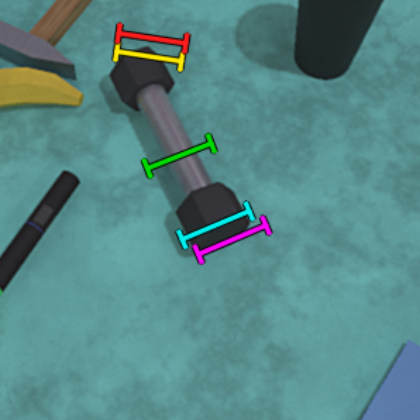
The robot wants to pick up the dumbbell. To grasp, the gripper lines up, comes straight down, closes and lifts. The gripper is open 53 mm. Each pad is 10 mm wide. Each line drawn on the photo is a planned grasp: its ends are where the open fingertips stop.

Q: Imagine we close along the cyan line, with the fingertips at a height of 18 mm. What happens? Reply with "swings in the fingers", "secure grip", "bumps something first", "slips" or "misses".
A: swings in the fingers
